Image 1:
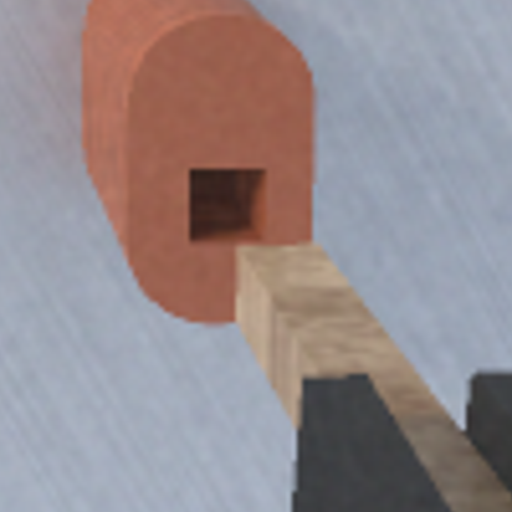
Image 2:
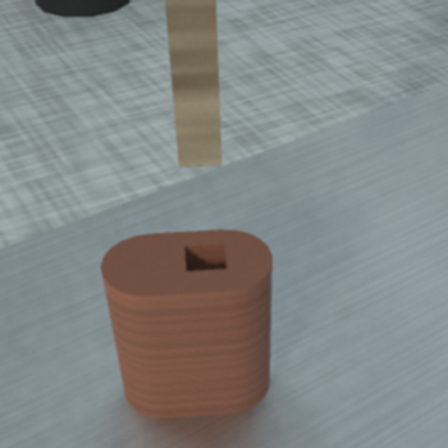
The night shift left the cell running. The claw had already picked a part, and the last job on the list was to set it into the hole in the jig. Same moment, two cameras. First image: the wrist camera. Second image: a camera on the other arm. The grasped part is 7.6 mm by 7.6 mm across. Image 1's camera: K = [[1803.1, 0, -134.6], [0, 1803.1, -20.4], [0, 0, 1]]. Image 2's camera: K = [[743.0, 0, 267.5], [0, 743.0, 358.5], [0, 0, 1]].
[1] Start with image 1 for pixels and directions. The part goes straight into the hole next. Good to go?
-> Yes. It's lined up and straight, so guide it straight in.
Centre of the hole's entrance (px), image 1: [227, 205]
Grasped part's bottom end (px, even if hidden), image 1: [276, 281]
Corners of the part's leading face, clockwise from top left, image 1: [241, 248], [312, 247], [310, 314], [240, 316]
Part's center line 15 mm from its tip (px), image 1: [316, 343]
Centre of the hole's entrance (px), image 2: [205, 257]
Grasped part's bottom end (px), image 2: [199, 156]
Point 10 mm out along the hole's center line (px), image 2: [203, 216]
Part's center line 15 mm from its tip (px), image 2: [194, 75]
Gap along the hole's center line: 23.0 mm
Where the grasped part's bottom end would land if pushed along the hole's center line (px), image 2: [205, 257]
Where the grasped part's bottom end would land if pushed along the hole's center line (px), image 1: [226, 205]
